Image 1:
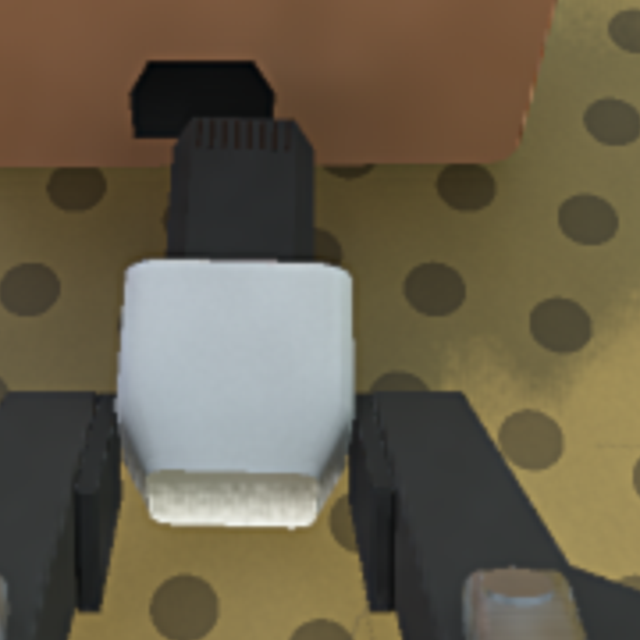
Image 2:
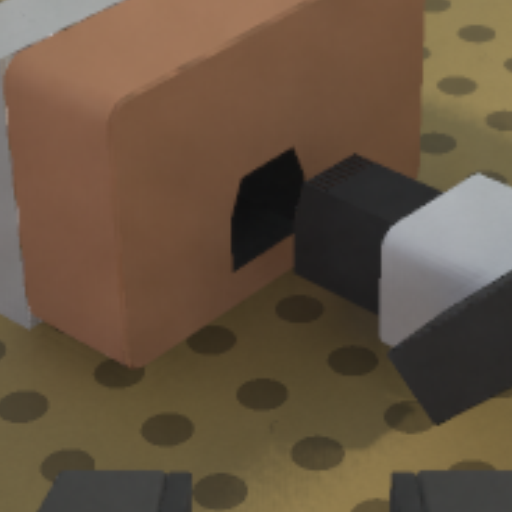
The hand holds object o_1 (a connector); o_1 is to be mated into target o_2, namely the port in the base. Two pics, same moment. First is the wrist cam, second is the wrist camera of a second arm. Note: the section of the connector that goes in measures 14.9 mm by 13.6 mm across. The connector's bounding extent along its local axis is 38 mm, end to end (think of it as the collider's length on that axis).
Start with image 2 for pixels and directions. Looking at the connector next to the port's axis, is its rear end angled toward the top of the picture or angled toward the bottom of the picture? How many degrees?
Down, 0.9°

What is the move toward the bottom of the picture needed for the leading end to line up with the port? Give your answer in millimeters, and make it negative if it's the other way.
3.0

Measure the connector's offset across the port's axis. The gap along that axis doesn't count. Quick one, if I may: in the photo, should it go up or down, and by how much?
Down, 3.0 mm

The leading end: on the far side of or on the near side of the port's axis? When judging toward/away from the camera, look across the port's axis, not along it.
Far side

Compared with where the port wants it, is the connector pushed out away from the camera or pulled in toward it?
Pushed out
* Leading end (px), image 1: (243, 154)
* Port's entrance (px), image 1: (202, 100)
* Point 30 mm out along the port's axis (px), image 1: (200, 351)
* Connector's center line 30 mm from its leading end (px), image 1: (235, 415)
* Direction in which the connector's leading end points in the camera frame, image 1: [0.03, -0.85, 0.53]
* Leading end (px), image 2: (328, 209)
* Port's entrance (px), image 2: (268, 206)
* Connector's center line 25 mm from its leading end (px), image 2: (471, 276)
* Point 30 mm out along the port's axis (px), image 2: (442, 284)
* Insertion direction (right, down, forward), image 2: [-0.76, -0.36, 0.54]
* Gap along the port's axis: 7.1 mm
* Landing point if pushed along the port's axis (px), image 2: (289, 192)
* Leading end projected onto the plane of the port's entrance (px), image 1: (243, 99)
